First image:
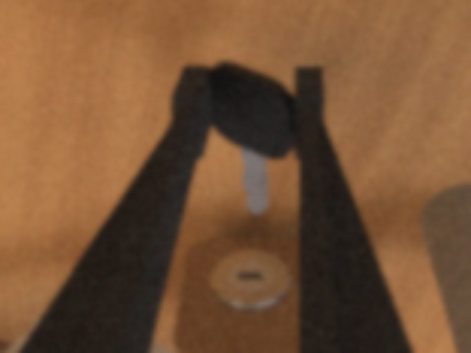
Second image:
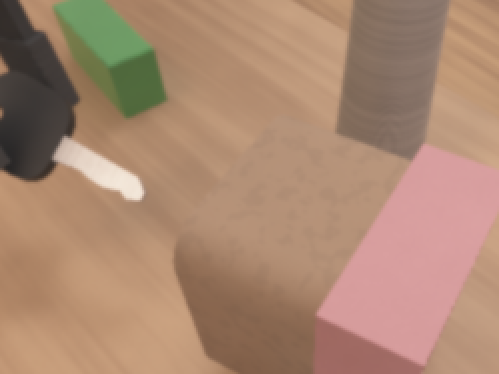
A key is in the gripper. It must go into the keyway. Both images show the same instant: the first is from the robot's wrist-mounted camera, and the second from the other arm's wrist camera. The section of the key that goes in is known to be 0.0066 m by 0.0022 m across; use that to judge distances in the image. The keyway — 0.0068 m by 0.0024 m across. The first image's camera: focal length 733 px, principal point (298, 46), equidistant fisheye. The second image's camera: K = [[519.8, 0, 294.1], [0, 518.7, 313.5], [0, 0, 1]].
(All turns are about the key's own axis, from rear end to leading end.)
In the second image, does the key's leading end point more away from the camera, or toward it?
toward
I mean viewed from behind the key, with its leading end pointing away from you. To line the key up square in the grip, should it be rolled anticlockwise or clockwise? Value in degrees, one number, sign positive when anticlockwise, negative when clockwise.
30
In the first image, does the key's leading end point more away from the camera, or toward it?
away
